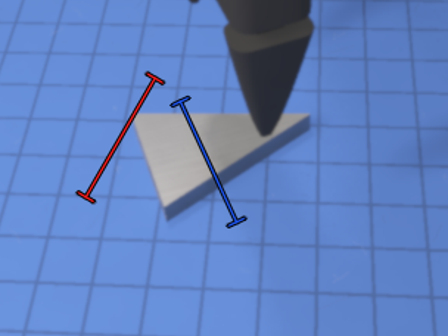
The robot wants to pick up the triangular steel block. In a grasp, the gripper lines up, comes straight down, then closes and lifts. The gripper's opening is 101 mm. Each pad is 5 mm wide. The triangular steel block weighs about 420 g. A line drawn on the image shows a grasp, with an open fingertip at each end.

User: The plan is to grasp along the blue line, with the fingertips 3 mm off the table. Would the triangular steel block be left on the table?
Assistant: No.
